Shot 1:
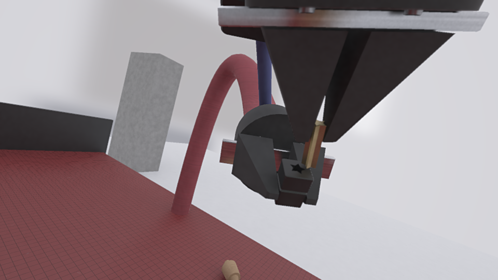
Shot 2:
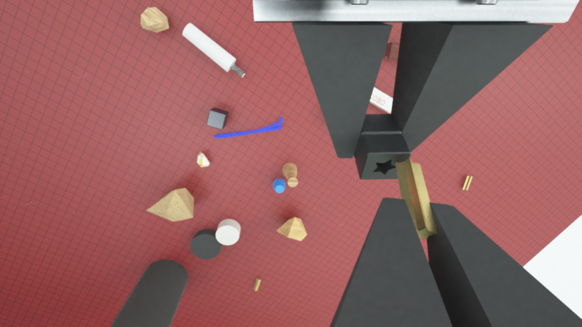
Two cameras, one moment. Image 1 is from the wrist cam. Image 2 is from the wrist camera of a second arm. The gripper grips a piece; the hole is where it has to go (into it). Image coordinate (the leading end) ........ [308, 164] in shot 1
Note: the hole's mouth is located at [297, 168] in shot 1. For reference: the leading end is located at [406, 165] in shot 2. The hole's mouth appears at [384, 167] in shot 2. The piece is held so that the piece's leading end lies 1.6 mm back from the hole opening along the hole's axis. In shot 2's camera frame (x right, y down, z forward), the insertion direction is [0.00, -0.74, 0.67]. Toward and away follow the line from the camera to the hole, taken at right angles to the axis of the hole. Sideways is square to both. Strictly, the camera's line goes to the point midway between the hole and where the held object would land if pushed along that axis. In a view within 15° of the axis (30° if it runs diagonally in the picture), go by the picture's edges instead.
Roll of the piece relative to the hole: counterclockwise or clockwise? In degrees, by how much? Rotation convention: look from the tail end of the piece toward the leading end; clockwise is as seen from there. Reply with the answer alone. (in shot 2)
23 degrees counterclockwise
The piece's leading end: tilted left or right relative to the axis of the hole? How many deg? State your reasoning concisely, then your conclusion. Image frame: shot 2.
Leading end at [406, 165]
20 mm back along its center line: [416, 213]
If it were straight, that would be at [427, 213]
The difference has a component of 10.1 px left
At about 3.55 px/mm, that's 10.1 / 3.55 = 2.8 mm
Its tail end leans asin(2.8 / 20) = 8° that way, so its leading end points right
Answer: 8 degrees right
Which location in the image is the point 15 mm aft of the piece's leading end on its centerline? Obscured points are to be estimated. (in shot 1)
[313, 142]
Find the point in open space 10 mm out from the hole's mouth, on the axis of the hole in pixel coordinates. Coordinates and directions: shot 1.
[303, 154]
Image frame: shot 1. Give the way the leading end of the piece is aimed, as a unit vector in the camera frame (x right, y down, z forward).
[-0.02, 0.84, 0.54]
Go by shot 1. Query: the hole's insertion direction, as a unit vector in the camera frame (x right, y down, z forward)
[-0.18, 0.83, 0.53]
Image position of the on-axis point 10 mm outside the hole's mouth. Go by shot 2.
[391, 188]
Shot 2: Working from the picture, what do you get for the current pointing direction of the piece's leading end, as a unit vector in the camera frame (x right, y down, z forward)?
[0.16, -0.74, 0.66]
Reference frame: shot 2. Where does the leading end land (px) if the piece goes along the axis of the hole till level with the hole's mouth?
[405, 162]
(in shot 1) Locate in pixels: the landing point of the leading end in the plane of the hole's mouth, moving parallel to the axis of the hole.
[308, 166]
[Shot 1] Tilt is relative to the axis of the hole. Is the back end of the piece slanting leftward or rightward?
It slants leftward.
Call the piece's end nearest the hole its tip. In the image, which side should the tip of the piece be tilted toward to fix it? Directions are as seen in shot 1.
Left
